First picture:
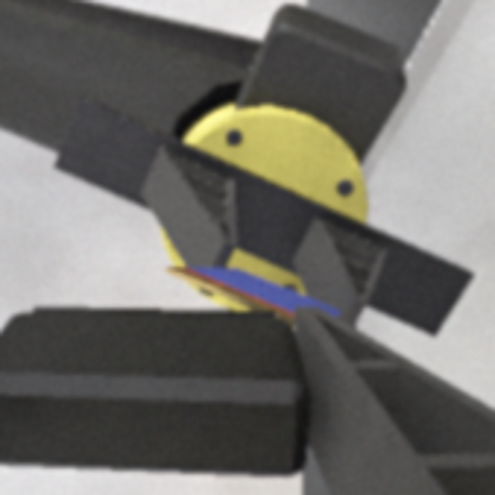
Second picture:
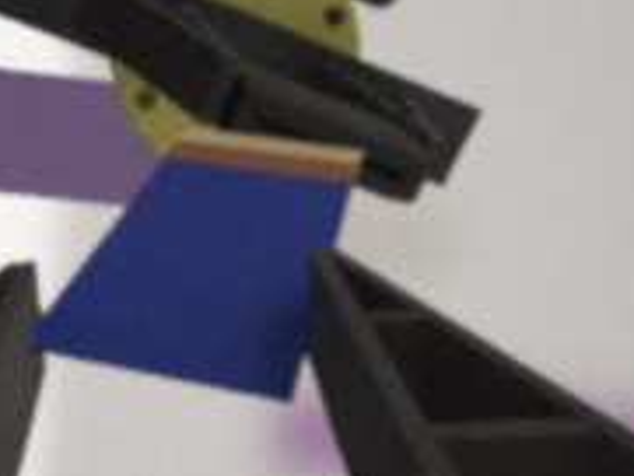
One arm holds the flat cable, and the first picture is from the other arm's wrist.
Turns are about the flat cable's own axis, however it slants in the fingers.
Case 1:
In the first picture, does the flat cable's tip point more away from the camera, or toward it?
toward
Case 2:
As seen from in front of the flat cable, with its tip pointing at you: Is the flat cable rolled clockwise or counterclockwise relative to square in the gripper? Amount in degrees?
counterclockwise, 3 degrees
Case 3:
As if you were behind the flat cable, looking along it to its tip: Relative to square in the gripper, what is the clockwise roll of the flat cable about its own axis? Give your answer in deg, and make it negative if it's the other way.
+3
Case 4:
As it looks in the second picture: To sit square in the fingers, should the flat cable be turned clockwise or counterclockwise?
counterclockwise
